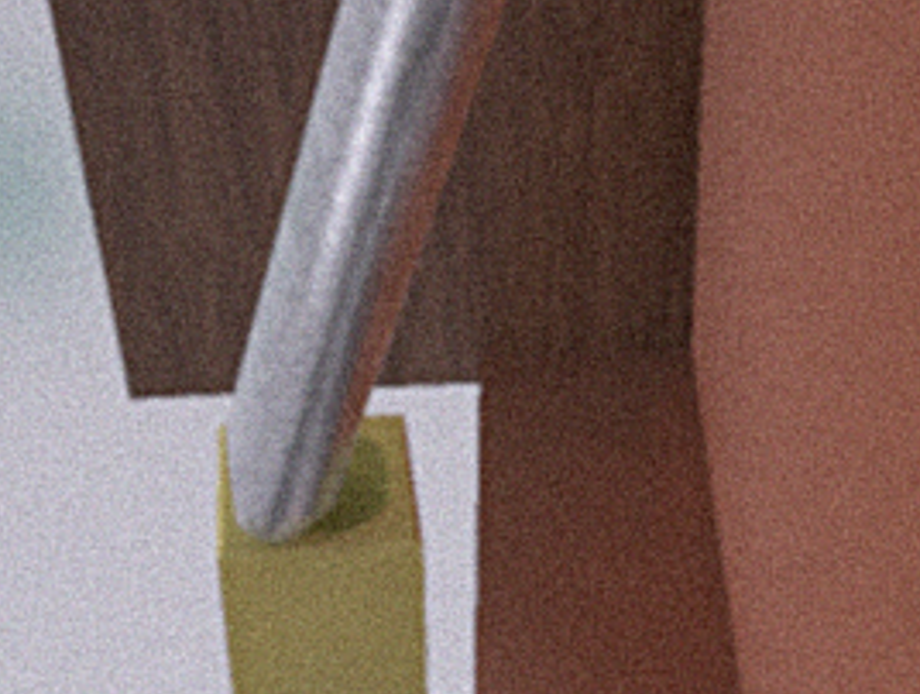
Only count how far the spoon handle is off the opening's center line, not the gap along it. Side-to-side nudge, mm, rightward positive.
3.4 mm
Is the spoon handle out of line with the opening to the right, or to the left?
left
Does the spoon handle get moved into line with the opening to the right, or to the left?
right
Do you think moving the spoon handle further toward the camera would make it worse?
Yes
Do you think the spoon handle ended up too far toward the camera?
Yes
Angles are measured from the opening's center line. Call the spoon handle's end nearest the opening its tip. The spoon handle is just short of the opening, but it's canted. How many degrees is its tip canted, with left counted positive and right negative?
+18°
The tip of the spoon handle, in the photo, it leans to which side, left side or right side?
left
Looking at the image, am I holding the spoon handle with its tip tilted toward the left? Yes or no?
Yes
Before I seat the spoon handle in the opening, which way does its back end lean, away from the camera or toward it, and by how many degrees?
Toward the camera, by 7 degrees.
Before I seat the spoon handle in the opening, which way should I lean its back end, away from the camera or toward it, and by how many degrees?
Away from the camera, by 7 degrees.
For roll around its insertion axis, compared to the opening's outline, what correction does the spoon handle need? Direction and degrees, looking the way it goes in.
Clockwise 4°
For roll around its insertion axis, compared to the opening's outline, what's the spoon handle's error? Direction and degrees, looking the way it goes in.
Counterclockwise 4°
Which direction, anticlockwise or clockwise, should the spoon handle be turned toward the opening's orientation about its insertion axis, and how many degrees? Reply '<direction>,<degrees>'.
clockwise,4
